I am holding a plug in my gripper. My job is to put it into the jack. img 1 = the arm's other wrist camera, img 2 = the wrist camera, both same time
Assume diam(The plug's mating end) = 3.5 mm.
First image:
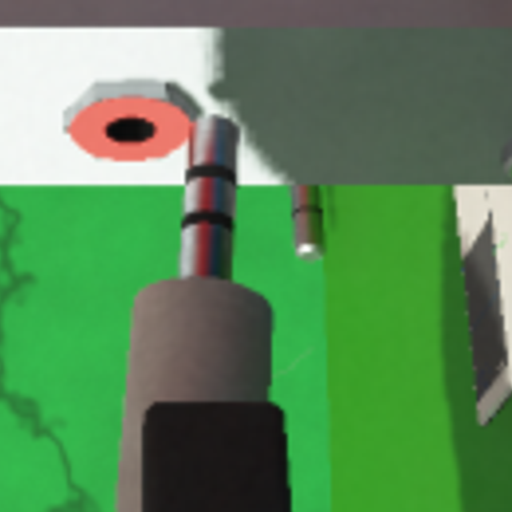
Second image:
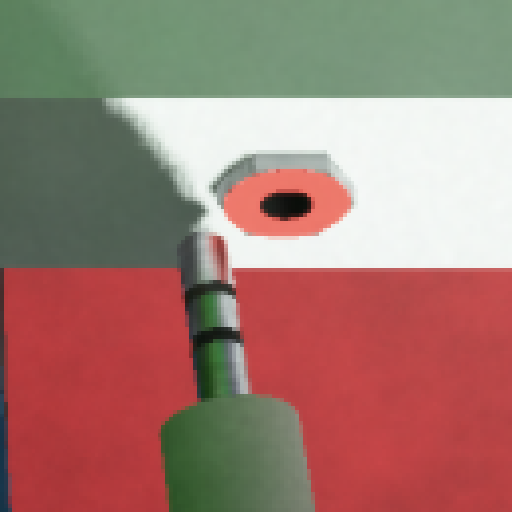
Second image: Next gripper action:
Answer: Swing the plug's rear end 6° left, pivoting on its leading end. Move the plug 5.9 mm right and 2.2 mm towards the camera. Then push it straight in.
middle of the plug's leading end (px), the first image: (214, 124)
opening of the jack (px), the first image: (130, 129)
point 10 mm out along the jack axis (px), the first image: (133, 257)
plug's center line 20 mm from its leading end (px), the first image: (197, 397)
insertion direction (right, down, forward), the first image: [0.00, -0.79, 0.62]
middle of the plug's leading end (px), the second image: (201, 240)
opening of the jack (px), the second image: (286, 204)
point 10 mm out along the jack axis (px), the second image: (295, 335)
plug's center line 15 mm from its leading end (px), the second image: (231, 441)
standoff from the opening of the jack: 1.2 mm
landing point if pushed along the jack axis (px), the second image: (201, 225)
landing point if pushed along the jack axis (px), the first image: (214, 109)
